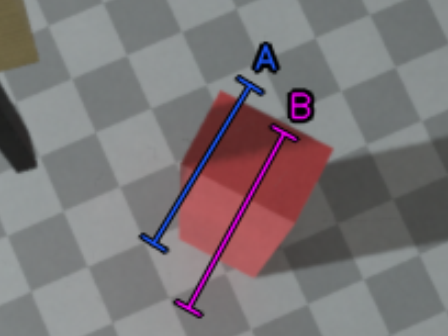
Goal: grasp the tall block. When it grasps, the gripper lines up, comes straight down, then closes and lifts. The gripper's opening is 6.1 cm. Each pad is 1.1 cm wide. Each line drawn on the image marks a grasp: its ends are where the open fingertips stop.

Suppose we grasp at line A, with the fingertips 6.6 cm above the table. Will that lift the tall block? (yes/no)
yes
